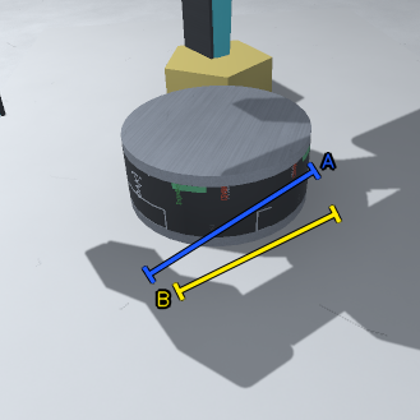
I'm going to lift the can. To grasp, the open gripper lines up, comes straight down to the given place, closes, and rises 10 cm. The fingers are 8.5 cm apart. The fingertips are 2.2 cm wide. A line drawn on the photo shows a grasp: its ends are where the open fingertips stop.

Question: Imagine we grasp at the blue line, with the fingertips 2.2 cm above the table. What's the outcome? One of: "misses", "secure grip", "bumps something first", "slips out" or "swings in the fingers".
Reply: bumps something first
